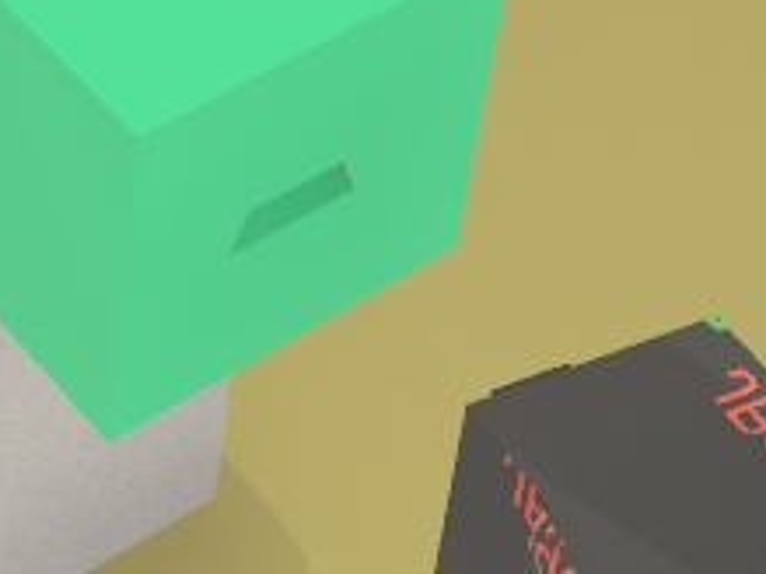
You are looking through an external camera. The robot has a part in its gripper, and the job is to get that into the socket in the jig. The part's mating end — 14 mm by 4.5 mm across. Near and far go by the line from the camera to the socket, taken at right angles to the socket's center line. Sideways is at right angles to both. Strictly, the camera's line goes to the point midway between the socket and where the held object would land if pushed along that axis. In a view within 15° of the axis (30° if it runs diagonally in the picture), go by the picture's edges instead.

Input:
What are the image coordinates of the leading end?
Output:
(527, 389)
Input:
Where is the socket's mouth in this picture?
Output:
(294, 204)
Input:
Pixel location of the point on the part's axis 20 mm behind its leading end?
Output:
(673, 561)
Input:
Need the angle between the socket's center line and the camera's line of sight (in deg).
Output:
62°
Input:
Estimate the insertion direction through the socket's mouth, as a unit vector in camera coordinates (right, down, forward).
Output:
[-0.56, -0.53, 0.63]
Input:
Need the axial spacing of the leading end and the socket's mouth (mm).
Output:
26.4 mm
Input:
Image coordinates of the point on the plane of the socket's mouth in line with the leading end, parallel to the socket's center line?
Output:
(320, 191)
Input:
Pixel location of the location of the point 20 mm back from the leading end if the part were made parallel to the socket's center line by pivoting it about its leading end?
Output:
(701, 557)
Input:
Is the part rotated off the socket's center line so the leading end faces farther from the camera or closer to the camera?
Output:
farther
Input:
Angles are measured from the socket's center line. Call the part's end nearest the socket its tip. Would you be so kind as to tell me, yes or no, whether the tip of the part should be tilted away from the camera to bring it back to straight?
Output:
No
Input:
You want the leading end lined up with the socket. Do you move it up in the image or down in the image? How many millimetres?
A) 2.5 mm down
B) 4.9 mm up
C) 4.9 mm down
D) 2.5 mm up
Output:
A
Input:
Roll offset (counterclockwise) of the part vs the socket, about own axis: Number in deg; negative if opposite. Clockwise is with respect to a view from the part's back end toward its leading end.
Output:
-3
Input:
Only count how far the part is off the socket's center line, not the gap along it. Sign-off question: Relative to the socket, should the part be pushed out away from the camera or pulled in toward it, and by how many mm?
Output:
In toward the camera, 1.9 mm
